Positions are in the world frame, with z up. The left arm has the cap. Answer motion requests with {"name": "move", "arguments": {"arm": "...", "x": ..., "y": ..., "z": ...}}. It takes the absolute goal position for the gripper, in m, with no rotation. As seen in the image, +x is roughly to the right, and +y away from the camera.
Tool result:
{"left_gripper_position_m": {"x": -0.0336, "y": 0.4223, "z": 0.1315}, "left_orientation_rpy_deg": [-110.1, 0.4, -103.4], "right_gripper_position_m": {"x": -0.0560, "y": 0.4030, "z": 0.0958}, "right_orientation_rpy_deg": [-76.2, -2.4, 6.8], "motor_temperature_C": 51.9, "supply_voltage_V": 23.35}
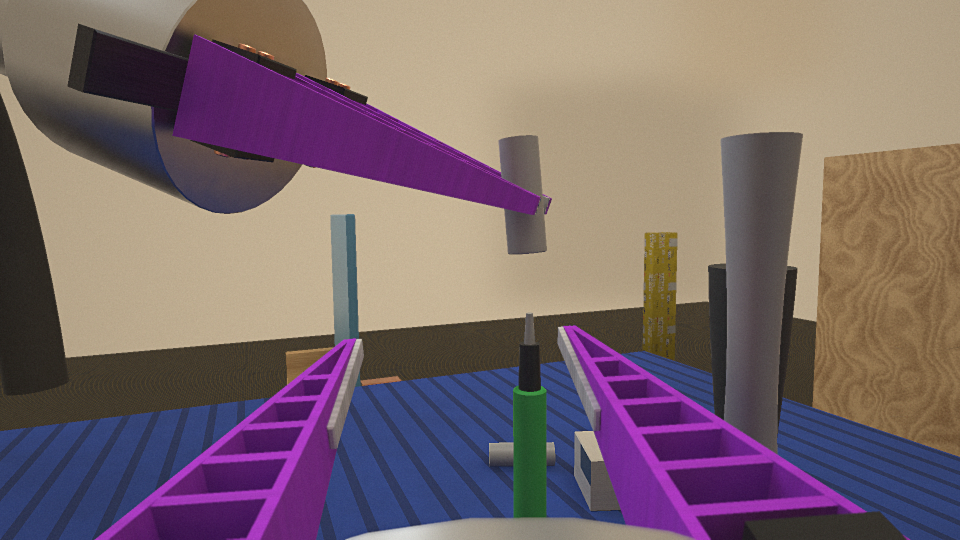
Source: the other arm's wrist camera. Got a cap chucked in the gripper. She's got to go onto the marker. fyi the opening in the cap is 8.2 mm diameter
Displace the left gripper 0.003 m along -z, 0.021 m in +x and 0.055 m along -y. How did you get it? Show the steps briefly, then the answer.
Now at {"x": -0.0336, "y": 0.4223, "z": 0.1315}
Move by {"x": 0.0210, "y": -0.0550, "z": -0.0030}
x: -0.0336 + 0.0210 = -0.0126
y: 0.4223 - 0.0550 = 0.3673
z: 0.1315 - 0.0030 = 0.1285
=> {"name": "move", "arguments": {"arm": "left", "x": -0.0126, "y": 0.3673, "z": 0.1285}}
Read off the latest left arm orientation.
[-110.1, 0.4, -103.4]
